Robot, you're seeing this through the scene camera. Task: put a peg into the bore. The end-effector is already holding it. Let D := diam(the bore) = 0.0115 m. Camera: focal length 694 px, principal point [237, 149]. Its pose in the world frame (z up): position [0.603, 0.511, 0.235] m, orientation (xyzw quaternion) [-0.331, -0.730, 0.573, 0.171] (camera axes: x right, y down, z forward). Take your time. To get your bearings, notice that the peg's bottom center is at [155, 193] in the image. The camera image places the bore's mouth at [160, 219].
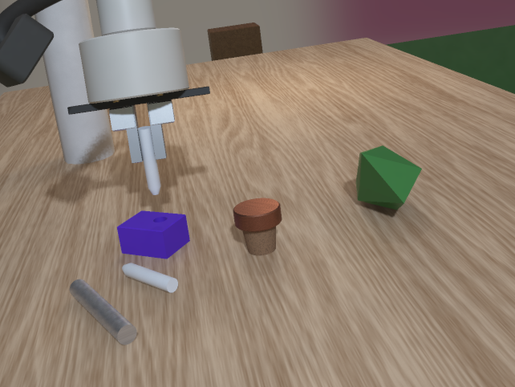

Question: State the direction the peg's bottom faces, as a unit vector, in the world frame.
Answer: [0.00, 0.00, -1.00]
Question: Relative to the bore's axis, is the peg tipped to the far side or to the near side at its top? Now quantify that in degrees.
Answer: 0°
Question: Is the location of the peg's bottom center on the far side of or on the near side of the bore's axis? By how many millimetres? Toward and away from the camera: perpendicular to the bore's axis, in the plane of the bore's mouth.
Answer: Can't tell exactly from this view: probably between 4.0 mm to the near side and 6.0 mm to the far side. A closer look or another angle would help.
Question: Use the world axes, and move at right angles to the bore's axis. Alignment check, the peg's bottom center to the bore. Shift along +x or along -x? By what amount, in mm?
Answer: 0.1 mm +x
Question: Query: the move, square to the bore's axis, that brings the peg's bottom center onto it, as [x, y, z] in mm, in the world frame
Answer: [0.1, 0.1, 0.0]
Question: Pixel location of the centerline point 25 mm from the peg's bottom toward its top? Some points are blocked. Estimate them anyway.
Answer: [150, 165]
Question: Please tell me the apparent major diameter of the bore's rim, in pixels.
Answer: 14
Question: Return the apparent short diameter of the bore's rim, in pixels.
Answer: 5
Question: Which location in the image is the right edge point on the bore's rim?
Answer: [167, 218]
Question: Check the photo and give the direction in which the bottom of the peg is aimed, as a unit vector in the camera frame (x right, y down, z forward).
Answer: [0.13, 0.95, 0.29]
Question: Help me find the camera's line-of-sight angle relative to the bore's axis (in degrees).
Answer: 69
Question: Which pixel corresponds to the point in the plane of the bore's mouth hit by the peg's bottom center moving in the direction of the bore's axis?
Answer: [160, 219]
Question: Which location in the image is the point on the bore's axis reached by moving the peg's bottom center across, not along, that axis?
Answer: [155, 193]
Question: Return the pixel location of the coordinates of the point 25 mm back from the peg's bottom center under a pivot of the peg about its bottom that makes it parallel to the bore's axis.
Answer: [150, 165]
